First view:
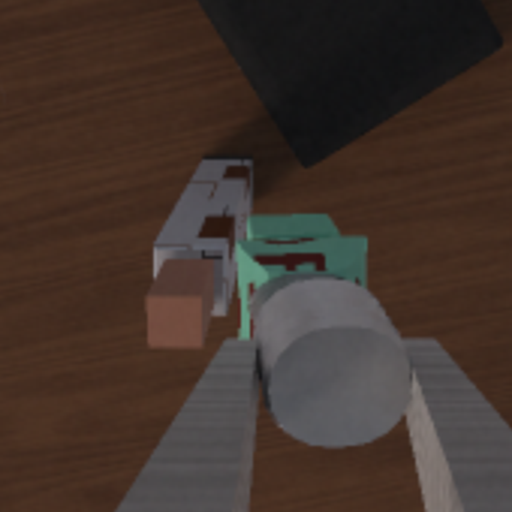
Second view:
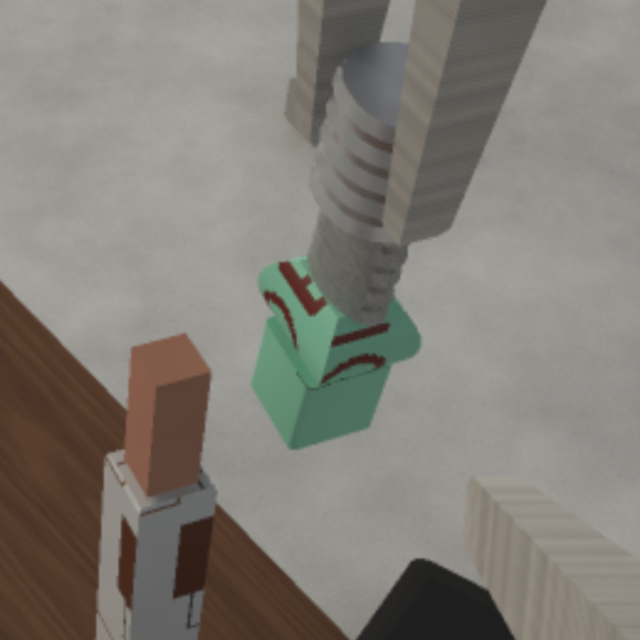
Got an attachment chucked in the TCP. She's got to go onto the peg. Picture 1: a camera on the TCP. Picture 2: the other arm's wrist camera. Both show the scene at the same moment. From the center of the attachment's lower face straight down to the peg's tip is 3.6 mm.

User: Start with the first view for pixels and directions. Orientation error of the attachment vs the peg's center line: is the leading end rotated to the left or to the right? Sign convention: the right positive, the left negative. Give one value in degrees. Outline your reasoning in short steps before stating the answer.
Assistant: Leading end at (288, 254)
50 mm back along its center line: (332, 366)
If it were straight, that would be at (282, 367)
The difference has a component of 47.8 px to the right
At about 8.98 px/mm, that's 47.8 / 8.98 = 5.3 mm
Its rear end leans asin(5.3 / 50) = 6° that way, so its leading end points to the left
Answer: -6
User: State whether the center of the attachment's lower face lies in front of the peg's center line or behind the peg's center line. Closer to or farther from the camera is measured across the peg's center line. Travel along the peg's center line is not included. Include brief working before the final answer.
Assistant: The first view: leading end at (288, 254), peg at (174, 322)
The second view: leading end at (309, 405), peg at (171, 359)
Let g be the gap along the axis, d the offset away from the first view's camera, and s the offset to the right in the first view
s ≈ 15.3 mm
In the first view it looks -16.3 mm out along the axis: 0.34 g + 0.93 d - 0.13 s = -16.3
In the second view it looks -4.7 mm out along the axis: 0.73 g - 0.17 d - 0.67 s = -4.7
Solving: g = 3.7 mm, d = -16.7 mm
Answer: in front
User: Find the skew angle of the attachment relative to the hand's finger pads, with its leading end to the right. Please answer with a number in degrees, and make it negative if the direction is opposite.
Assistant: -6
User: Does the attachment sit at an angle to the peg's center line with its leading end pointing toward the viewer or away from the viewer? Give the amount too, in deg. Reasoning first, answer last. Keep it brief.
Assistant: Leading end at (288, 254)
50 mm back along its center line: (332, 366)
If it were straight, that would be at (282, 367)
The difference has a component of 11.4 px toward the viewer
At about 8.48 px/mm, that's 11.4 / 8.48 = 1.3 mm
Its rear end leans asin(1.3 / 50) = 1° that way, so its leading end points away from the viewer
Answer: 1° away
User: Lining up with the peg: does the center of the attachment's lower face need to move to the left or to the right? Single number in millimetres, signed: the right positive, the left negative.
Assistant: -15.3
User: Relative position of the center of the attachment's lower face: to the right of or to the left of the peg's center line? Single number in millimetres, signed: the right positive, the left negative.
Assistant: 15.3
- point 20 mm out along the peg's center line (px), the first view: (158, 365)
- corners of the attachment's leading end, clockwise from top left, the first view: (246, 215), (329, 213), (328, 292), (247, 295)
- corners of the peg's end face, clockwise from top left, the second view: (131, 347), (185, 332), (211, 371), (156, 387)
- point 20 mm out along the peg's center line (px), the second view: (180, 254)
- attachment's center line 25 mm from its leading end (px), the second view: (347, 282)
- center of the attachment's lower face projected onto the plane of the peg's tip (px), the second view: (306, 423)
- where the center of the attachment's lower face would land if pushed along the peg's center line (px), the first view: (288, 249)
